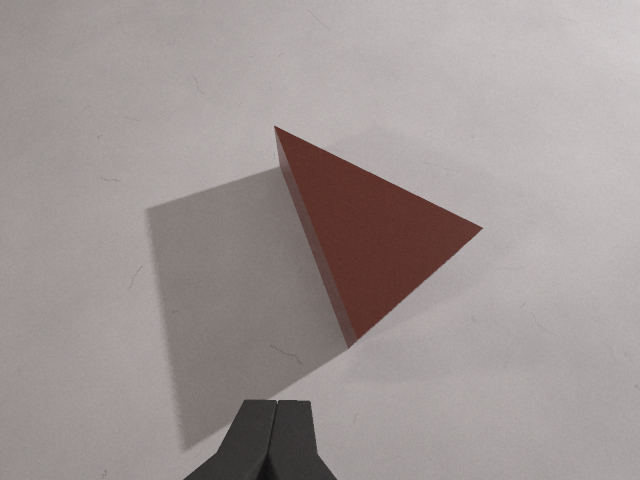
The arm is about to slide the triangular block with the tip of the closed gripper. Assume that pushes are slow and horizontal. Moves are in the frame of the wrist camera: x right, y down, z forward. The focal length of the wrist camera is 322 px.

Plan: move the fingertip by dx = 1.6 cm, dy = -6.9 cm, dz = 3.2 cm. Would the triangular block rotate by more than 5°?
Yes.

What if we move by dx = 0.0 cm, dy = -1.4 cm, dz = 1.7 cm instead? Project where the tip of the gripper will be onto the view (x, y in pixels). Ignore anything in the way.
[283, 348]
